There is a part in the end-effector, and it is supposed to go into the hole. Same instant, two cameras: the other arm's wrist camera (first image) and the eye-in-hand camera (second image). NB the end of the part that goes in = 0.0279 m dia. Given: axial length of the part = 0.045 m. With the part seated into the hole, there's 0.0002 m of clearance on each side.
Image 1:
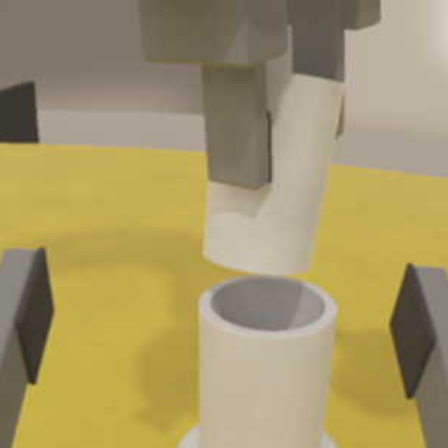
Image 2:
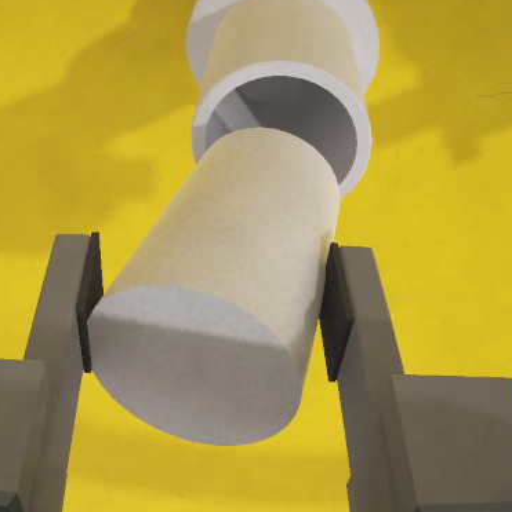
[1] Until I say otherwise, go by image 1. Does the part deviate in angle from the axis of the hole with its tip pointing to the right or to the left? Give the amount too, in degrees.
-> Left, 5.5 deg

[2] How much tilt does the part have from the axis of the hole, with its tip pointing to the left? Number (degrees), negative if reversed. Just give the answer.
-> 5.5

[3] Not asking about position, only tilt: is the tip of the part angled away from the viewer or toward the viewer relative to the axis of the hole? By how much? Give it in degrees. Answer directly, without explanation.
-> Toward, 9.6 deg

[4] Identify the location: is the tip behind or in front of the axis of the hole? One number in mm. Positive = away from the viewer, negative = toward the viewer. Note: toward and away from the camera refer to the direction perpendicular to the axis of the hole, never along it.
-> 4

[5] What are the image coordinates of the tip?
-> x=256, y=259

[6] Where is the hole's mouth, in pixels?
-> x=268, y=302

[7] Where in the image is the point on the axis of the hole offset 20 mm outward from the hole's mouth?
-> x=271, y=225

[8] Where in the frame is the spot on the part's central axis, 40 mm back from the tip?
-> x=278, y=94

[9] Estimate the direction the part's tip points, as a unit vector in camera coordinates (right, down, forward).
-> [-0.11, 0.92, 0.38]

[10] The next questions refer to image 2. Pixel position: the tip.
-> x=267, y=193

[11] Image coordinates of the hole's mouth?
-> x=281, y=144

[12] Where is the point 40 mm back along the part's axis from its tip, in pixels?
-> x=199, y=349

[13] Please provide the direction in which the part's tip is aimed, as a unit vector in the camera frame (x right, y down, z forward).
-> [0.31, -0.68, 0.66]

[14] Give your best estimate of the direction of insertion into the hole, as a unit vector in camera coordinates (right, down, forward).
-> [0.13, -0.72, 0.68]

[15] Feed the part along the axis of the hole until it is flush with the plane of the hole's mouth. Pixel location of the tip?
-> x=268, y=164

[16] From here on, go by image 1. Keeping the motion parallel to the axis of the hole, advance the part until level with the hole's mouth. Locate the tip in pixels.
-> x=255, y=295

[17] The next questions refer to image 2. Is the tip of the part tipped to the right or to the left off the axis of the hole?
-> Right

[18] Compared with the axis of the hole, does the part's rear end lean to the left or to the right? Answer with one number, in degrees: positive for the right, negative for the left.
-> -10.9
